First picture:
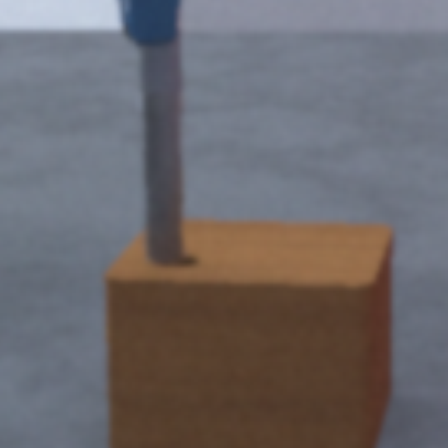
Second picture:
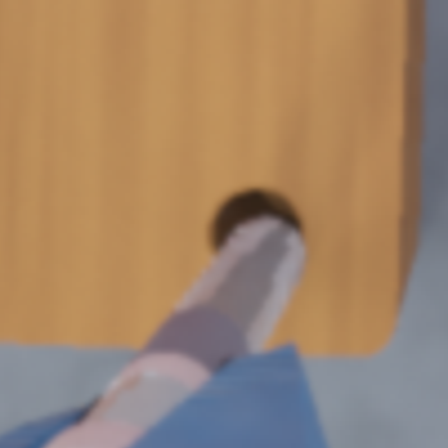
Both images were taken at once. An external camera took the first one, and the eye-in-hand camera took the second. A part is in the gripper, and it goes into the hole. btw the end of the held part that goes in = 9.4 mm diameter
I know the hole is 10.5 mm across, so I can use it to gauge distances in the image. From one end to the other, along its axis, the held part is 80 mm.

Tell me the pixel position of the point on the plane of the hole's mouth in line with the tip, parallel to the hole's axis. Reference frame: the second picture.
[267, 256]
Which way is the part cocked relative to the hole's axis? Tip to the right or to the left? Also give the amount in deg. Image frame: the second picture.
0°
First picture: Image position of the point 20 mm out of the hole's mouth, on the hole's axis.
[175, 175]
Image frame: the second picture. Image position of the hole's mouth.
[255, 234]
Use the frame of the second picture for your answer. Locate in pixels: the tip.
[266, 256]
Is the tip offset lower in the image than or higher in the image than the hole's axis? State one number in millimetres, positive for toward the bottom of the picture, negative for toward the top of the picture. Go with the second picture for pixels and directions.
+3
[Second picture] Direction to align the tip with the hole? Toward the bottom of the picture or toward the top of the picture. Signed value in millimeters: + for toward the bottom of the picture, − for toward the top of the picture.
-3
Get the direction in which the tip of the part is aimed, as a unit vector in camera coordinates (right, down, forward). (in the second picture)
[0.03, -0.01, 1.00]
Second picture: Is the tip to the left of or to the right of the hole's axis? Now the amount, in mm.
right, 1 mm
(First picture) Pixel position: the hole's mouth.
[176, 260]
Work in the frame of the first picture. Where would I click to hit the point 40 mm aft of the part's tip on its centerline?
[161, 89]
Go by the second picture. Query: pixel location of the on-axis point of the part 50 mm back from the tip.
[175, 393]
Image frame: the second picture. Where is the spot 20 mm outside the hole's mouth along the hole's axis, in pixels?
[224, 277]
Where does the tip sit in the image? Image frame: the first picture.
[164, 260]
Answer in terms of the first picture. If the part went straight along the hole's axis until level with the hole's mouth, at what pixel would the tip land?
[164, 261]
